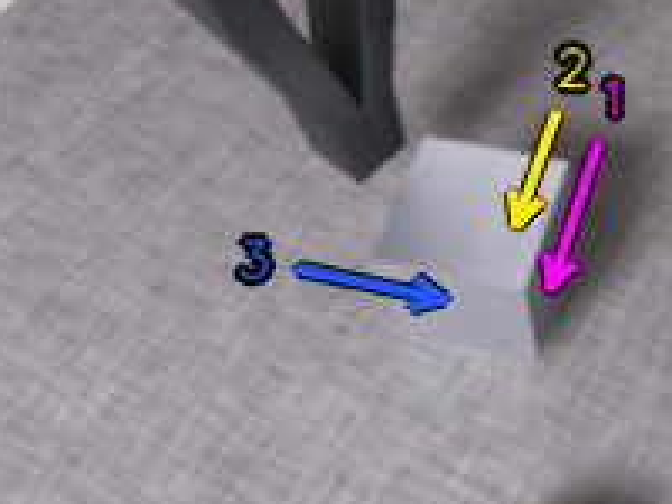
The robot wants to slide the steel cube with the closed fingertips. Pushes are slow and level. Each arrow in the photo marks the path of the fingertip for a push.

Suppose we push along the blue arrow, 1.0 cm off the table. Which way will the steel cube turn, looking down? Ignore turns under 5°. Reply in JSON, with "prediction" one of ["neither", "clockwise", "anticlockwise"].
{"prediction": "anticlockwise"}
